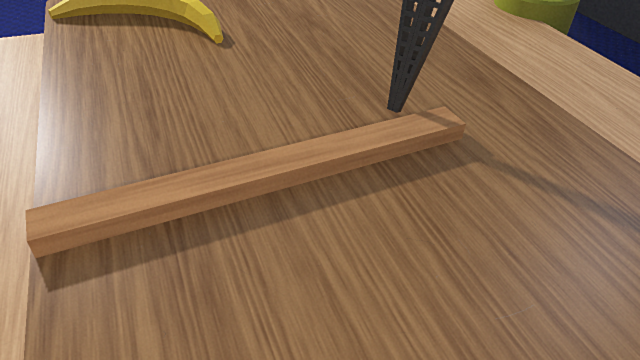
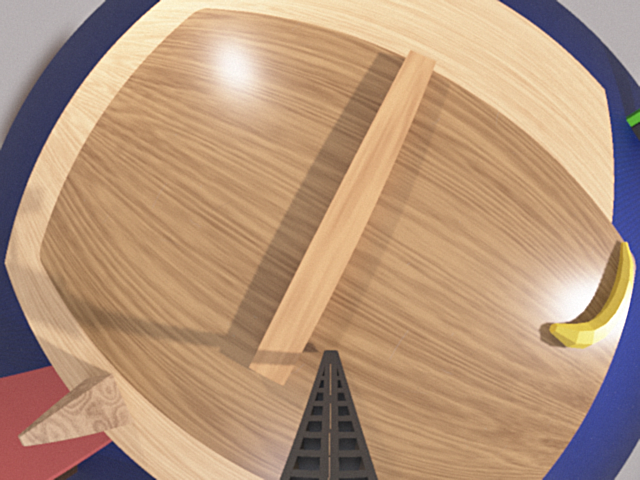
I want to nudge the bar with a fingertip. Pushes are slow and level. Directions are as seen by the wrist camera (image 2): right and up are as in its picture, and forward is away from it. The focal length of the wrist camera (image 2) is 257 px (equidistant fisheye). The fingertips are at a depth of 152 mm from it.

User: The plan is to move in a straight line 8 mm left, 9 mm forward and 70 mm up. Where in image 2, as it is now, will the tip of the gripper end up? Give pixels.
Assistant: (318, 243)

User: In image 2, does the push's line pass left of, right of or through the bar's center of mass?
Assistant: Left of it

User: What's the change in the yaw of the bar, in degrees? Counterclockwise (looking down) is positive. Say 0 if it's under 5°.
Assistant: -11

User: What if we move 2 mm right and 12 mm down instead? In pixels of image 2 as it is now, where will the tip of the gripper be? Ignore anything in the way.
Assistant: (334, 370)
